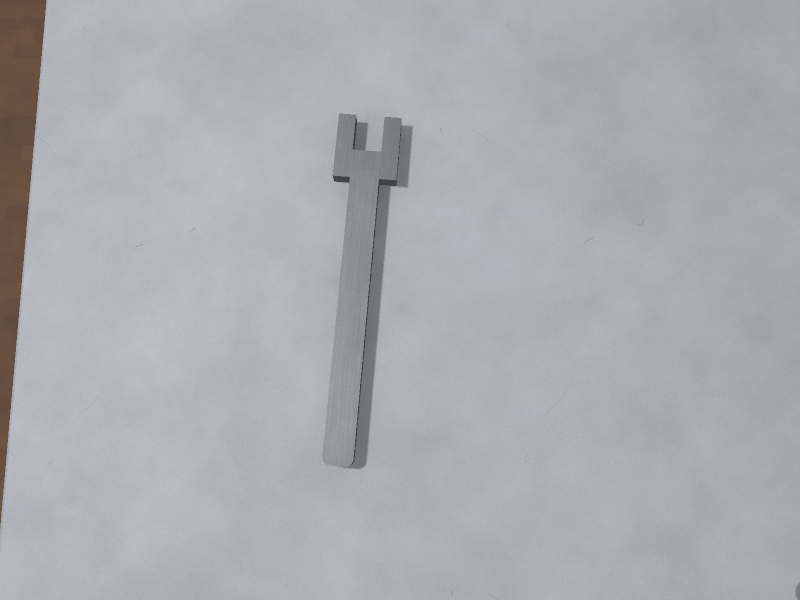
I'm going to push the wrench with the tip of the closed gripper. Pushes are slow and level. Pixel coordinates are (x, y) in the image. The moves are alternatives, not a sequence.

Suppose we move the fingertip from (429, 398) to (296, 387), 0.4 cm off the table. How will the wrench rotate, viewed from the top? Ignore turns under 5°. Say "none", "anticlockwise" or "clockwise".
clockwise

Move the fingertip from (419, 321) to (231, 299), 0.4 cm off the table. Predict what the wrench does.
It slides, and turns clockwise by about 45° (seen from above).

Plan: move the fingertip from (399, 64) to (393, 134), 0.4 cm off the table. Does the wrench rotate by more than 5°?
No.
